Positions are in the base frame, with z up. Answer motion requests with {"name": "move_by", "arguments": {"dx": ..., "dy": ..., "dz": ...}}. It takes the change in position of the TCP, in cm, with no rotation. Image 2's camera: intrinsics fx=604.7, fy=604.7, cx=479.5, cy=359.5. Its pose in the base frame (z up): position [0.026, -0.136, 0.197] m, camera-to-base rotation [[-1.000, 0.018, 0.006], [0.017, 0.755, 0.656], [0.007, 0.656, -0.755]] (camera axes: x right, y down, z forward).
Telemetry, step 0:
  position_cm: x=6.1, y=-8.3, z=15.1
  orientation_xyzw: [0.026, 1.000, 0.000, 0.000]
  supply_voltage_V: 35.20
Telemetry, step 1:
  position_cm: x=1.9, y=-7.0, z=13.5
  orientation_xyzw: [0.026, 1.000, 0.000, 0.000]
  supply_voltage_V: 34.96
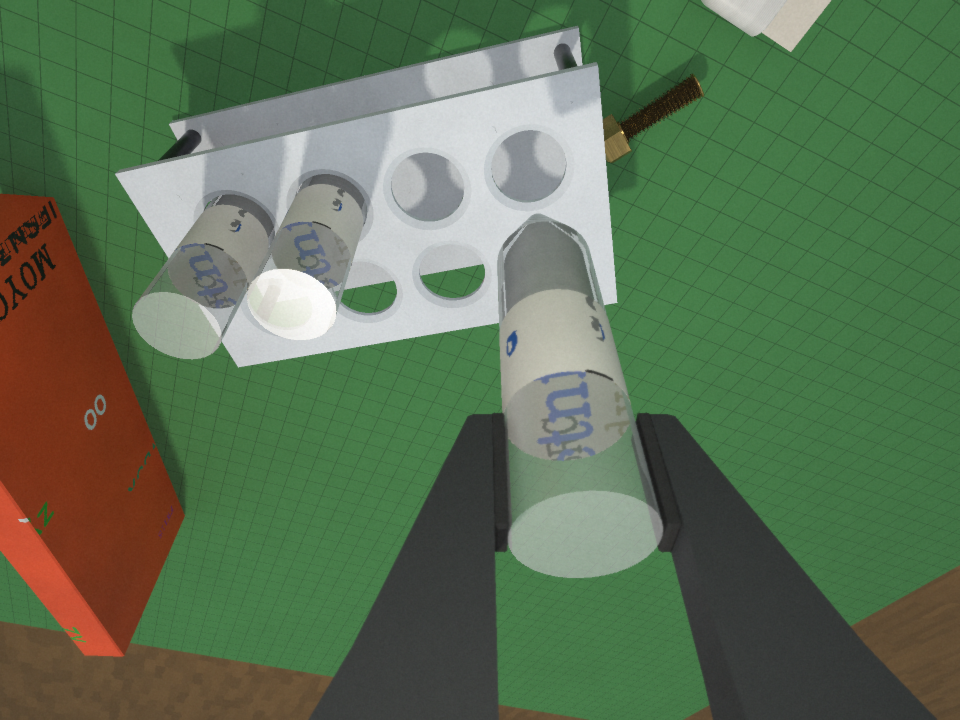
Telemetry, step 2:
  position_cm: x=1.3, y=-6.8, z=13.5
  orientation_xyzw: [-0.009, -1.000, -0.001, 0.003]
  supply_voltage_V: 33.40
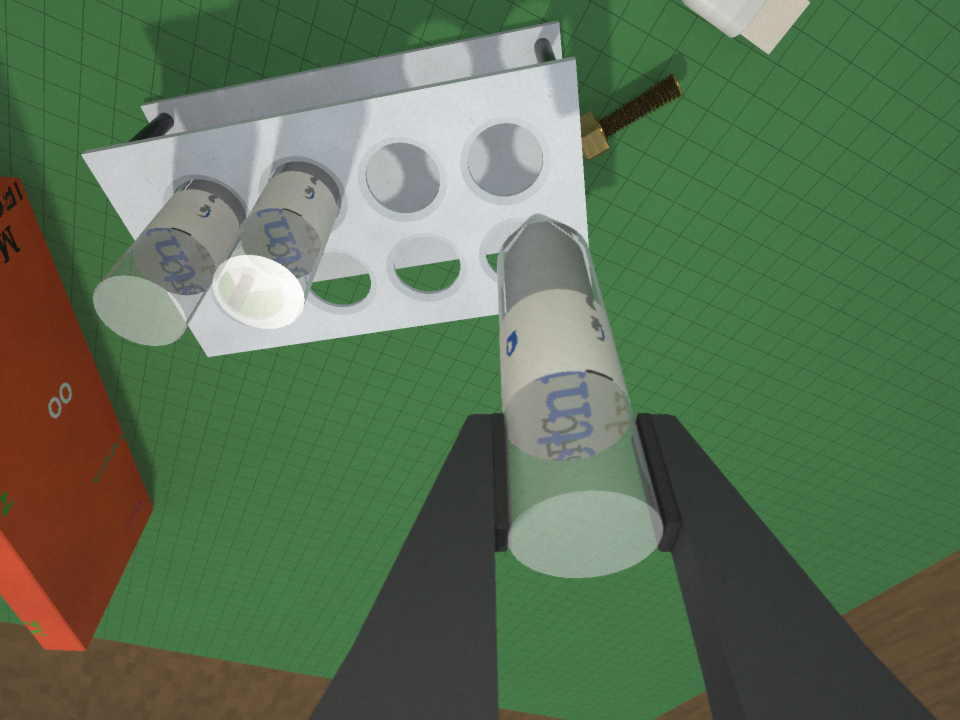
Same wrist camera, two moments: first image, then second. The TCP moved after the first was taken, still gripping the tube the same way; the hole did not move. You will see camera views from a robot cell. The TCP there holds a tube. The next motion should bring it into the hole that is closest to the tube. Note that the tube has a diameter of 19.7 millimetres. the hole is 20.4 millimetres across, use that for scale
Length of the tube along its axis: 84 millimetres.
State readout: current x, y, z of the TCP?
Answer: x=1.3, y=-6.8, z=13.5
